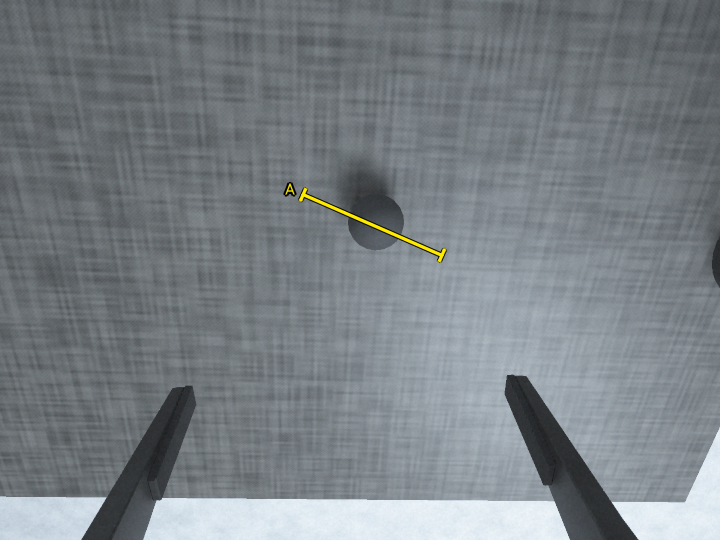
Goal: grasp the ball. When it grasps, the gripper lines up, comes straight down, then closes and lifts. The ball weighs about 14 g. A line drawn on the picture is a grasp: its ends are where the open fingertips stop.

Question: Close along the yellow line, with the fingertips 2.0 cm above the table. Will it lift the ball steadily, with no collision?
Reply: Yes.
